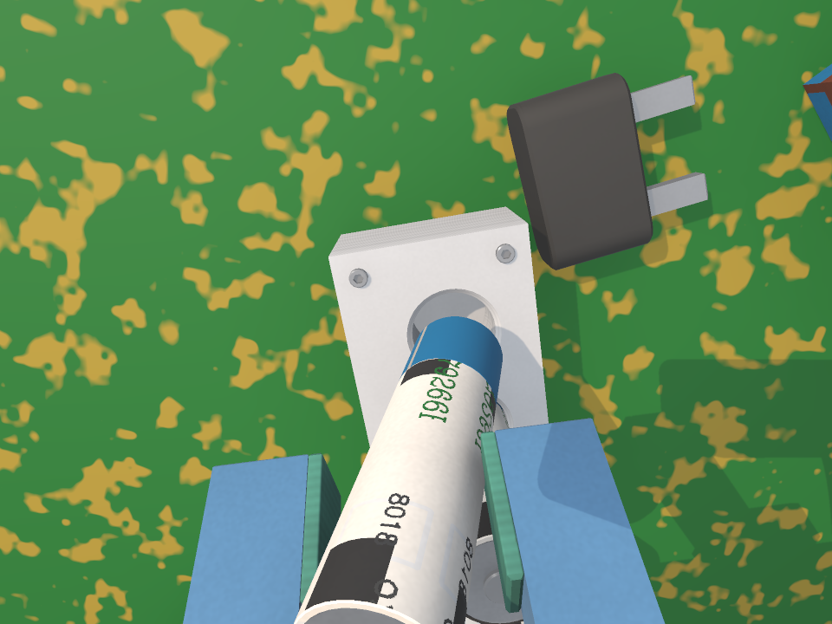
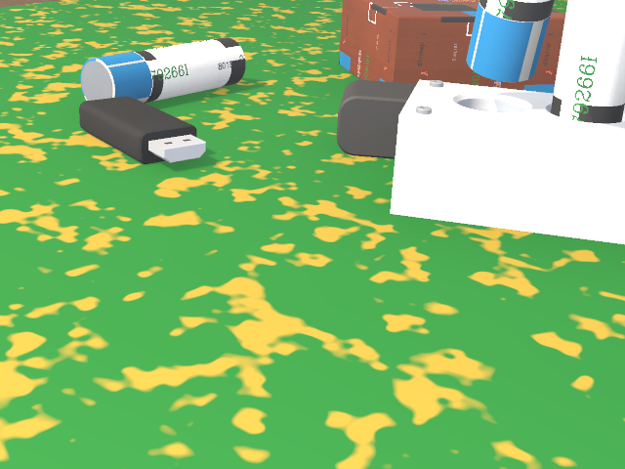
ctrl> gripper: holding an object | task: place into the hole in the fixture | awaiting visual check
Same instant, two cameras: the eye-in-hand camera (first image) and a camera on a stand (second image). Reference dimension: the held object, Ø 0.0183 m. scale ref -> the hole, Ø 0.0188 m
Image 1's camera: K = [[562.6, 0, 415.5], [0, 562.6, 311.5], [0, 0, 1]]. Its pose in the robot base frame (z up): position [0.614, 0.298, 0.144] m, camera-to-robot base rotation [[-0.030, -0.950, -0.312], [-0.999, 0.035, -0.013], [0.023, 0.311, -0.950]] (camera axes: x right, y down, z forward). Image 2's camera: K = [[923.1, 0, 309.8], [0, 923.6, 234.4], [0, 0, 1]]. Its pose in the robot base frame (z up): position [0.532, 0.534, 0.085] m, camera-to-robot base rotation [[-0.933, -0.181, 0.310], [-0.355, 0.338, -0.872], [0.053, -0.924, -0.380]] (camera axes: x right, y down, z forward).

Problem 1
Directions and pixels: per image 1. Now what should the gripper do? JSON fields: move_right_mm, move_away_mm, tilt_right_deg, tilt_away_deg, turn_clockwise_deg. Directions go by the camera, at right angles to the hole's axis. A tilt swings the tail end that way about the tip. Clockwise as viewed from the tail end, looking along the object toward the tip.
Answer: {"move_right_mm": 0.3, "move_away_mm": -0.8, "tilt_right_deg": 15, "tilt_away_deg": -5, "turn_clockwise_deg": 0}
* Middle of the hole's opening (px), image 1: (454, 334)
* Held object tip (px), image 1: (458, 355)
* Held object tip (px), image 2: (500, 66)
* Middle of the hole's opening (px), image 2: (492, 102)
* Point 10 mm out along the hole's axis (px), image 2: (497, 65)
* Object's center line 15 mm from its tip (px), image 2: (513, 13)
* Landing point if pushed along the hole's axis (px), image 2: (495, 103)
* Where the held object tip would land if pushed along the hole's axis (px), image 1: (454, 338)

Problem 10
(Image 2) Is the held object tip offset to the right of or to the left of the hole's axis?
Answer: Right

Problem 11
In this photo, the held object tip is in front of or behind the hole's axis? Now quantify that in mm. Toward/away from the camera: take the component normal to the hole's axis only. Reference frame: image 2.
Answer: In front, 0.2 mm

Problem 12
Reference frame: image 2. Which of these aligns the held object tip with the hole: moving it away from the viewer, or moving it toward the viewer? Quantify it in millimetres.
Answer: Away, 0.2 mm
